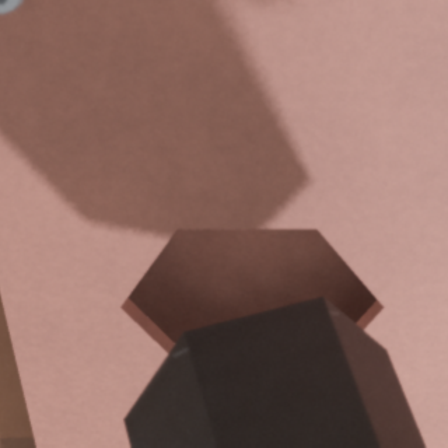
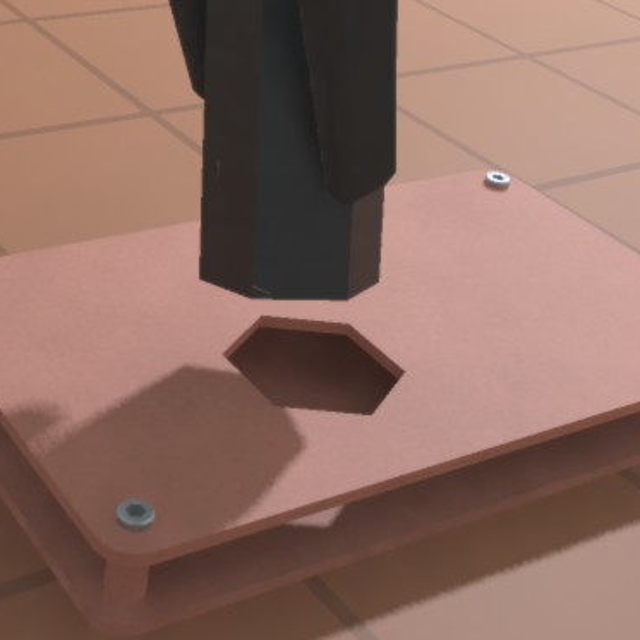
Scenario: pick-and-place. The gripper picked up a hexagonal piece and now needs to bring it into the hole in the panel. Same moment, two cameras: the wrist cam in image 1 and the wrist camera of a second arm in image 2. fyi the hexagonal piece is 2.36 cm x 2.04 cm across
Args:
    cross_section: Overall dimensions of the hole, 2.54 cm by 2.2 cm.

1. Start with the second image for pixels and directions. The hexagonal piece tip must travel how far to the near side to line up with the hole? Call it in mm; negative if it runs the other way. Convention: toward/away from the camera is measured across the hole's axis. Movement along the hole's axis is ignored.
-3.0
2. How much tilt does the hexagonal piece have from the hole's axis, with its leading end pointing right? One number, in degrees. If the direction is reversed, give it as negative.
9
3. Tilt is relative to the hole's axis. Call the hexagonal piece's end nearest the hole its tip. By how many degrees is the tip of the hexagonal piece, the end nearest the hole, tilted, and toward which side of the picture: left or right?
9° to the right
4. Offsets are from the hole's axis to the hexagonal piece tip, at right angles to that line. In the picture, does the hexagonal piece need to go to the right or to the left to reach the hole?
It needs to go to the right.
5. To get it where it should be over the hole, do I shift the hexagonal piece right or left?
right
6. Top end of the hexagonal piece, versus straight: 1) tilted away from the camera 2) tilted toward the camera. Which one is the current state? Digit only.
1
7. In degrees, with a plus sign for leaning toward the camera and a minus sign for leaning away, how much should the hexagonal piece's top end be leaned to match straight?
+16°
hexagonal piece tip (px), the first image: (257, 383)
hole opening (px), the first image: (252, 307)
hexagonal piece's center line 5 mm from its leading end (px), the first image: (273, 432)
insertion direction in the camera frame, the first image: [0.00, -0.66, 0.75]
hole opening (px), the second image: (313, 362)
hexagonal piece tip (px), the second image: (289, 280)
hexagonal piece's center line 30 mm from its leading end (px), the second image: (299, 49)
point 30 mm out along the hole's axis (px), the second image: (355, 167)
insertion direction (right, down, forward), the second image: [-0.10, 0.87, 0.49]
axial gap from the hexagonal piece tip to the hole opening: 13.6 mm
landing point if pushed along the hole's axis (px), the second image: (272, 366)
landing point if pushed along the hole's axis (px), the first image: (264, 265)
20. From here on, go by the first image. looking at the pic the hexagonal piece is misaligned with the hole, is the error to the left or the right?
to the right
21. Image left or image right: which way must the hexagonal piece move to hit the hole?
Image left
